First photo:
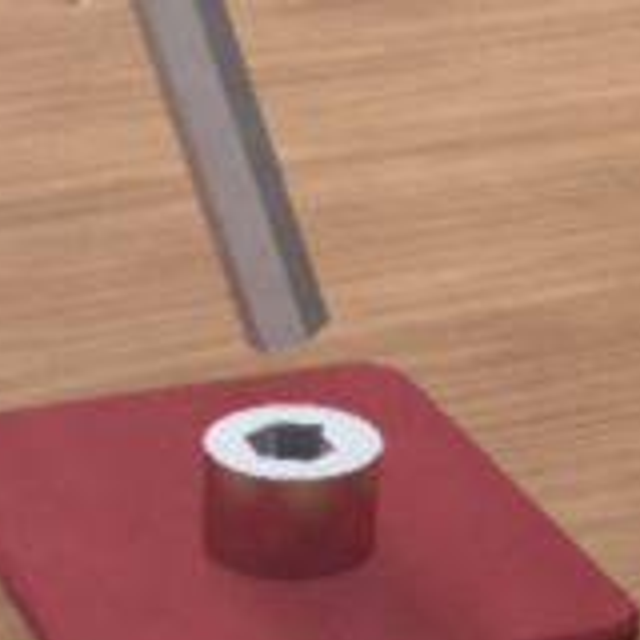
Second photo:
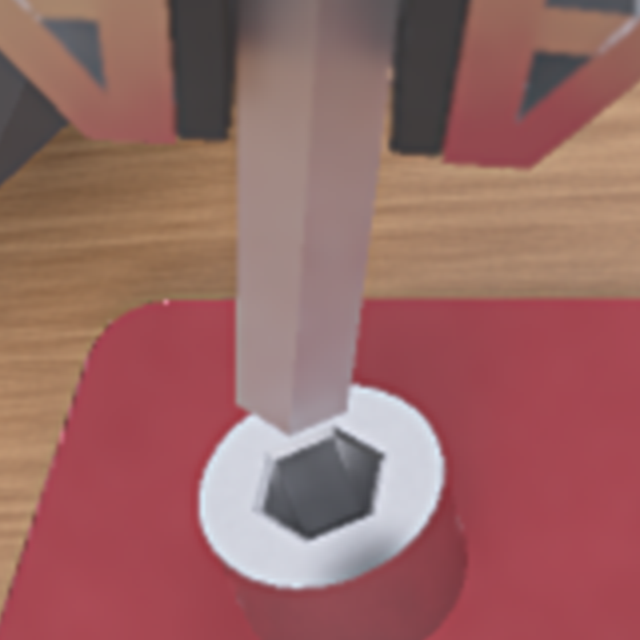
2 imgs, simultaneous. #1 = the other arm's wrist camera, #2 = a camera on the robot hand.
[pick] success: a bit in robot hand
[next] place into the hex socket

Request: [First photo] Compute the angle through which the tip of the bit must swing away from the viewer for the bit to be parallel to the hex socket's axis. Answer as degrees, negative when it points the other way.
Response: 4
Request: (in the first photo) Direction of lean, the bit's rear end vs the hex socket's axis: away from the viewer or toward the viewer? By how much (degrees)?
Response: 4° away
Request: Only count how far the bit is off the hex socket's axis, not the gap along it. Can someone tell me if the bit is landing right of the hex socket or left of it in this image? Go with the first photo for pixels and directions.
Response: It's landing left of it.
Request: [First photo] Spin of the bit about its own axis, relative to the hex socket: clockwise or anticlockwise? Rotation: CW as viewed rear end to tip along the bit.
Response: Anticlockwise
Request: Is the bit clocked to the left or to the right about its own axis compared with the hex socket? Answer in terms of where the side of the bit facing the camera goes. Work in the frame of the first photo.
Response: Right
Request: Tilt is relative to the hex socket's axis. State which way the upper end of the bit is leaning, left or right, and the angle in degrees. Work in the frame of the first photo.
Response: Left, 21 degrees
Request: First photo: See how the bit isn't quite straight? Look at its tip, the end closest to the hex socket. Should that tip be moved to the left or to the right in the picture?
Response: Left
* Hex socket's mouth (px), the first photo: (292, 441)
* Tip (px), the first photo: (290, 337)
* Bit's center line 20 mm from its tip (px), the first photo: (223, 138)
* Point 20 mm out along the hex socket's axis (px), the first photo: (302, 241)
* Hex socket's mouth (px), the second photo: (319, 482)
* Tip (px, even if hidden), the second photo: (293, 382)
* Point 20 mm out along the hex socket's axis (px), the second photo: (244, 285)
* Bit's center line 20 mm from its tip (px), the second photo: (304, 220)
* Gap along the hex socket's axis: 10.7 mm
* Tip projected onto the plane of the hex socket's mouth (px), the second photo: (330, 482)
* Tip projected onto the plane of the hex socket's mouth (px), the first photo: (285, 442)
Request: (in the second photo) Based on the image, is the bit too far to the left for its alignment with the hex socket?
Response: No
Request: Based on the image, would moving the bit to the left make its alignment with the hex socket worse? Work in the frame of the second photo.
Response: No
